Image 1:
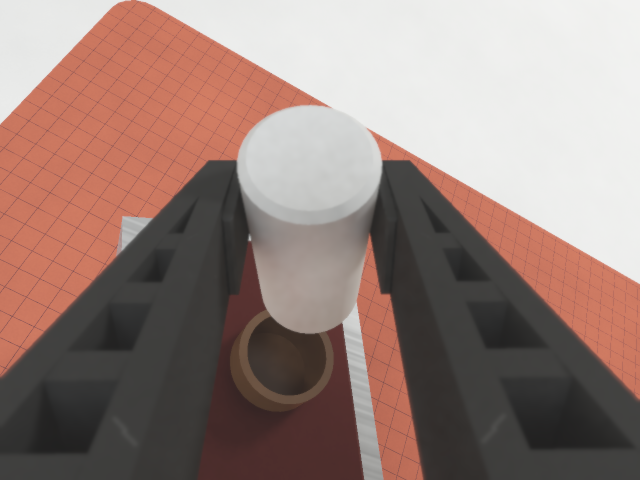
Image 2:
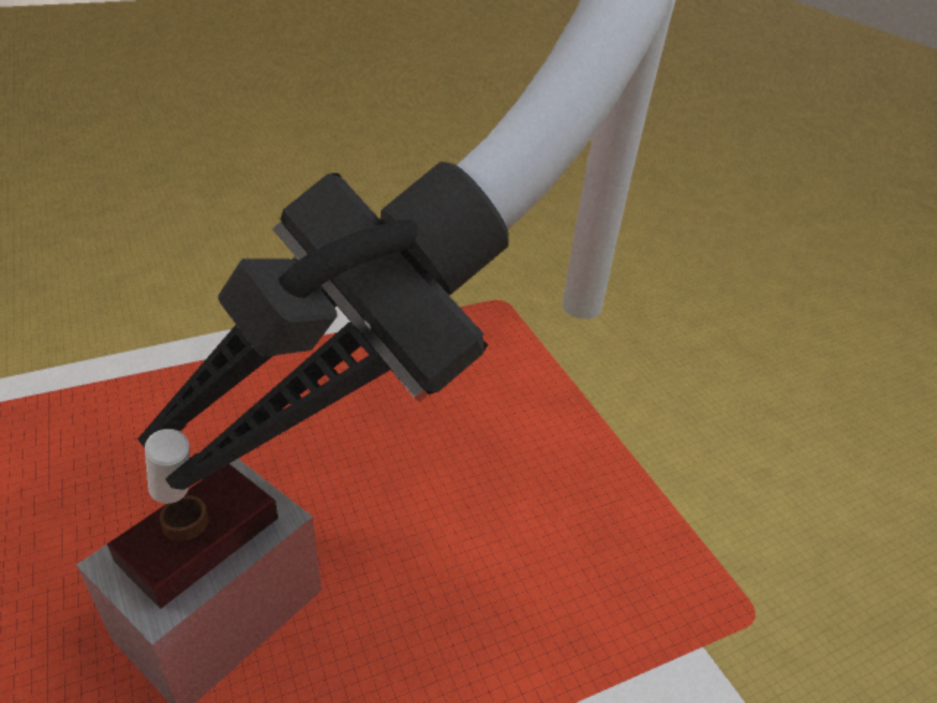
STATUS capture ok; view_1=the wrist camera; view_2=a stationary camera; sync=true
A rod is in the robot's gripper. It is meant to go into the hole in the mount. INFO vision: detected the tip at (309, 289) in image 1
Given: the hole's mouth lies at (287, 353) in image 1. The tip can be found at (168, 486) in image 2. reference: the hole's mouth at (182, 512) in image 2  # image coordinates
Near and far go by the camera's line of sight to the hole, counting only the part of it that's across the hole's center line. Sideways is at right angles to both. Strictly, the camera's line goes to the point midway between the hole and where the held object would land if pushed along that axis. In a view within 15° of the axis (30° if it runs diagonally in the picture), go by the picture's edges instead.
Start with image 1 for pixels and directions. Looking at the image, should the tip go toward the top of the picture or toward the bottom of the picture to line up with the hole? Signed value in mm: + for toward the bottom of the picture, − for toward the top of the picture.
+4
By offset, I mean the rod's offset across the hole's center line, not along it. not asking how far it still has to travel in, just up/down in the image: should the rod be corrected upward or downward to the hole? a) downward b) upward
a
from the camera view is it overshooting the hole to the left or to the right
to the left
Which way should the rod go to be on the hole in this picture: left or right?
right
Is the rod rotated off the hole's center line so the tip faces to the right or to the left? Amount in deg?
20° right
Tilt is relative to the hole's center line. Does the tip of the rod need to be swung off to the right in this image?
No.
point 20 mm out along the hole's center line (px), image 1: (317, 327)
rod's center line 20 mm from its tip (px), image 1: (309, 243)
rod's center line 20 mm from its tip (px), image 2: (168, 469)
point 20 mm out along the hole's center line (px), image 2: (175, 488)
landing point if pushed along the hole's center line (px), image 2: (179, 522)
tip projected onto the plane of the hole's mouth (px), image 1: (268, 333)
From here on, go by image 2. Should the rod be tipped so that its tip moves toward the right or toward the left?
Its tip should move toward the right.
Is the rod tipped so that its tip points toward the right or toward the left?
Its tip points toward the left.
